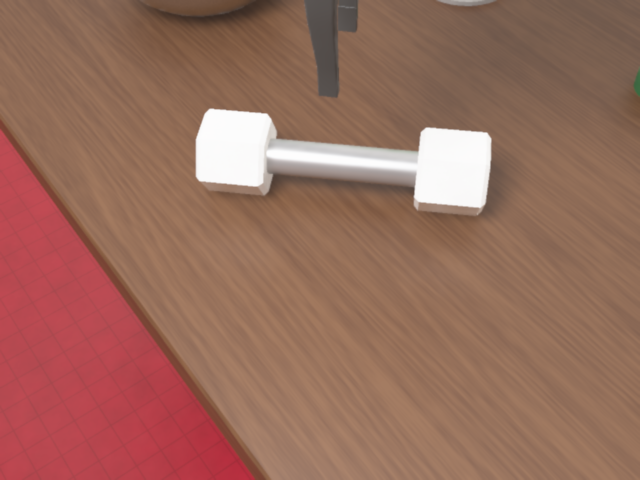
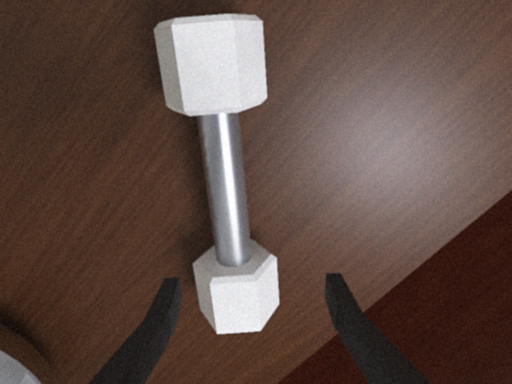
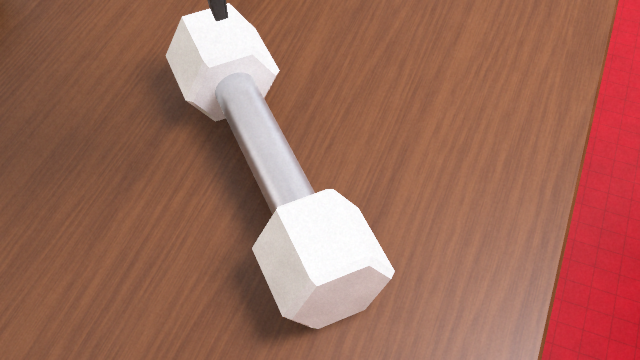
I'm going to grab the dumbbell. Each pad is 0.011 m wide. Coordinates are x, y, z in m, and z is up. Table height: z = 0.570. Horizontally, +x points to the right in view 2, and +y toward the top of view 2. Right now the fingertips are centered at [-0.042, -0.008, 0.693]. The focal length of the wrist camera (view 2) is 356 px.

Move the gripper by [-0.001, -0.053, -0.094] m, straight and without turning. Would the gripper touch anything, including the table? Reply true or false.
true

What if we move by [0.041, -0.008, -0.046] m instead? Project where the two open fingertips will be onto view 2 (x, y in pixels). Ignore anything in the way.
[281, 241] and [387, 238]

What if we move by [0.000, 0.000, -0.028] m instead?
[191, 248] and [312, 244]
